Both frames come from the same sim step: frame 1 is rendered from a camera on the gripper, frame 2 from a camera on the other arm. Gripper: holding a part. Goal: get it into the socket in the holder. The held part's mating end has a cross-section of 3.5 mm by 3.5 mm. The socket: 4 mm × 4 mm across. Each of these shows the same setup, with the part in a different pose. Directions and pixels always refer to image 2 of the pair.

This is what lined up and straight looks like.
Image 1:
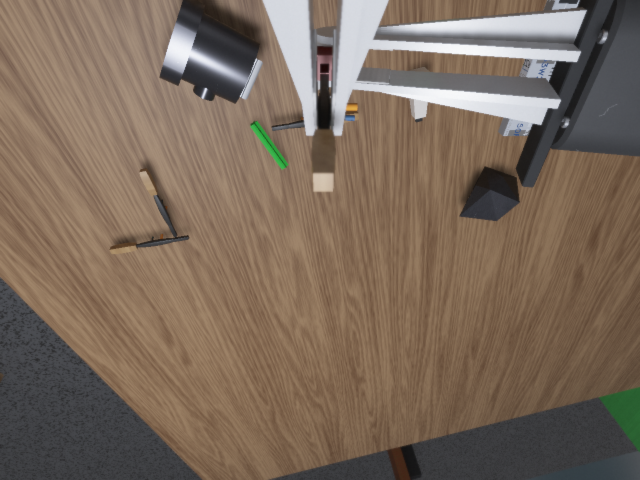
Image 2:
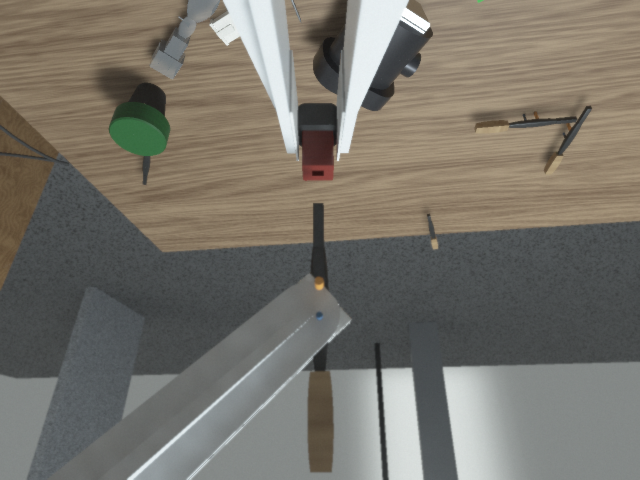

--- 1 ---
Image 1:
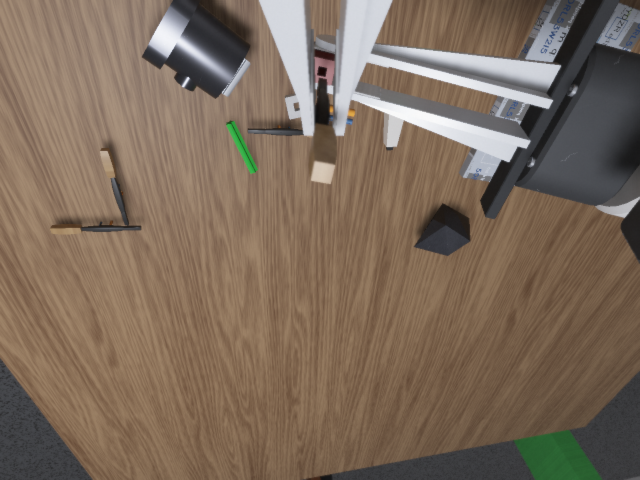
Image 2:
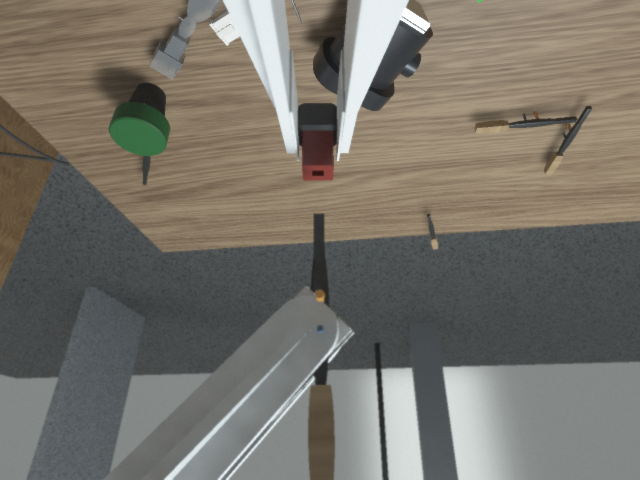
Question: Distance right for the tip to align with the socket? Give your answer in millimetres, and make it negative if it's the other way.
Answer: -0.1

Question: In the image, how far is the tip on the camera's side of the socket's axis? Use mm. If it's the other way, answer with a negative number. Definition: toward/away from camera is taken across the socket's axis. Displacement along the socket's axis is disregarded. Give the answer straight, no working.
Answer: 0.0

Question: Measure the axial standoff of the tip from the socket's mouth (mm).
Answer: 15.4 mm

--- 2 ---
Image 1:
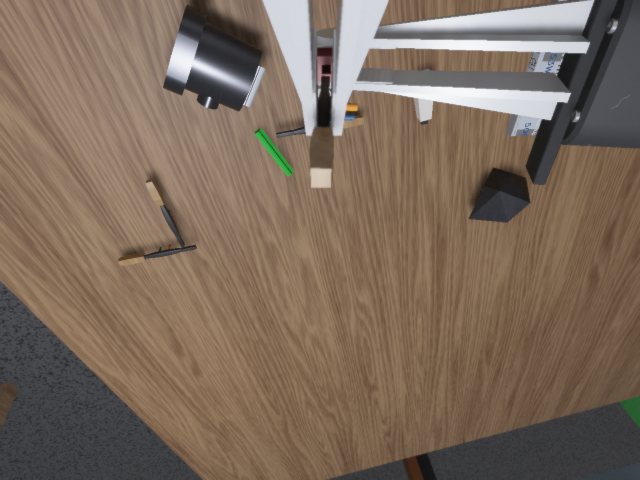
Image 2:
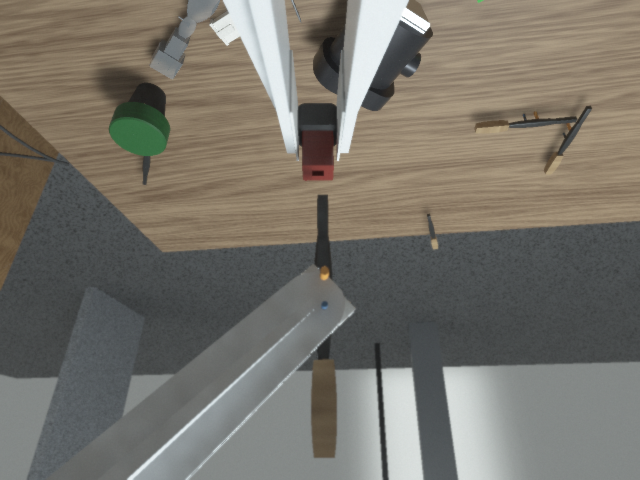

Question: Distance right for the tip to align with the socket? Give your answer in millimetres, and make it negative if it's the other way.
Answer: -1.5

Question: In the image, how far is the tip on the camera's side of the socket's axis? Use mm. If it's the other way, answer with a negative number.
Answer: -0.3

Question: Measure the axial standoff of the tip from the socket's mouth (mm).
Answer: 8.5 mm

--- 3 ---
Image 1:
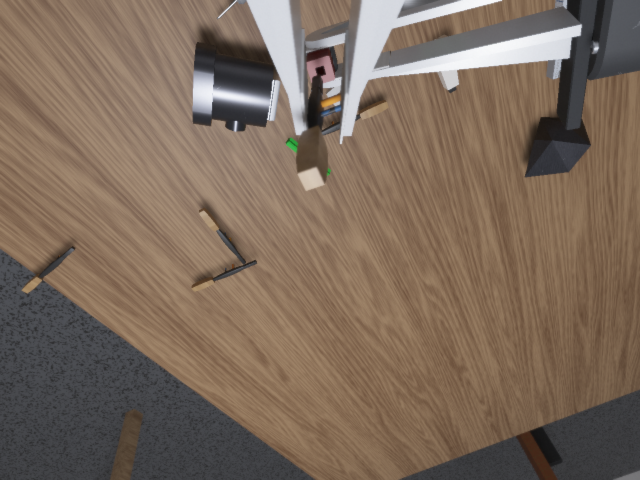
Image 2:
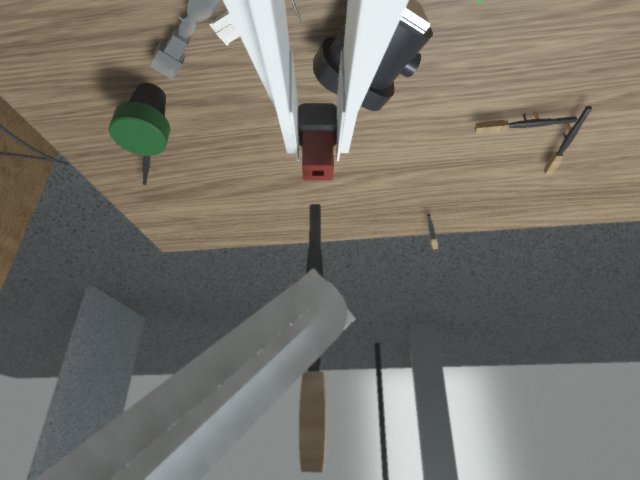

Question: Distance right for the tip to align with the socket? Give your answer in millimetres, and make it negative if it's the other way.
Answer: +0.9

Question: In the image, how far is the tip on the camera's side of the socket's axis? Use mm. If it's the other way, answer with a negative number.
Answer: -0.8

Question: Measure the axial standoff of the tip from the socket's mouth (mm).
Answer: 11.8 mm

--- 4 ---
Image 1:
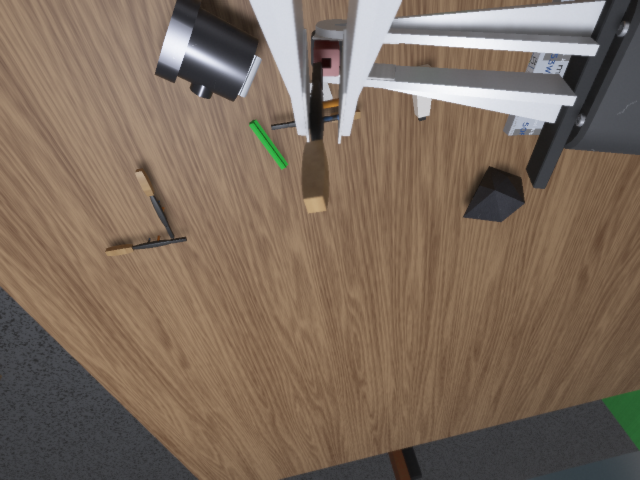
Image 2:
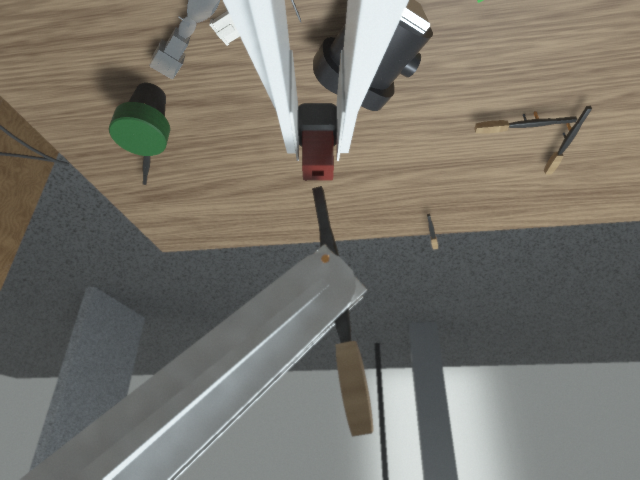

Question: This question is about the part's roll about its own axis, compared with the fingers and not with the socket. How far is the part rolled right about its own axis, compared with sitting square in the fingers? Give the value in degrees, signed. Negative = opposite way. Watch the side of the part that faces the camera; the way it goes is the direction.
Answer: -12

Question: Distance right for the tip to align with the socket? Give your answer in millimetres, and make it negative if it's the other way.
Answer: +0.1

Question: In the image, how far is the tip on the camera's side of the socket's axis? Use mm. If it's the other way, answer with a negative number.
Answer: -3.5

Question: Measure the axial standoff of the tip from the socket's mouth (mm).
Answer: 4.2 mm
